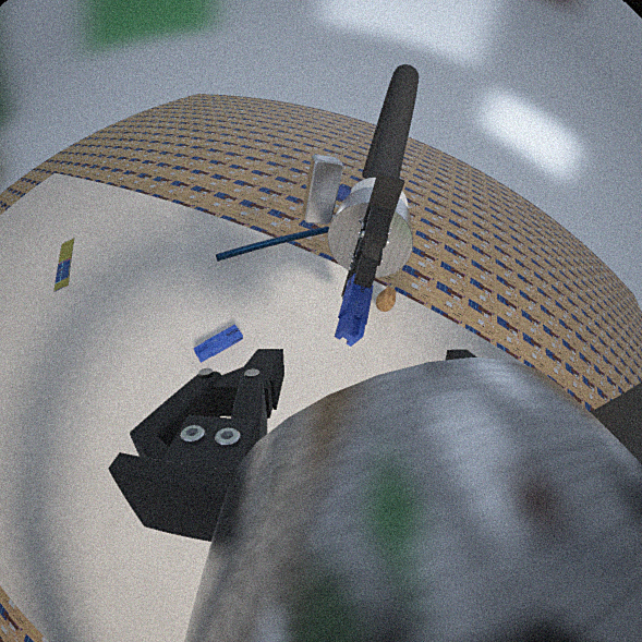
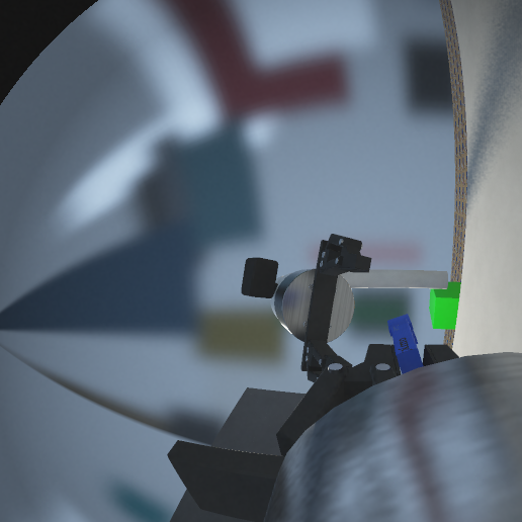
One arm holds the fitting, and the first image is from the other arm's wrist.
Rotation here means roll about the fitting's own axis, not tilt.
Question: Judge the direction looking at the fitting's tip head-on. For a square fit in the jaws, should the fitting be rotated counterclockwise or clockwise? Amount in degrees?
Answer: 21 deg counterclockwise
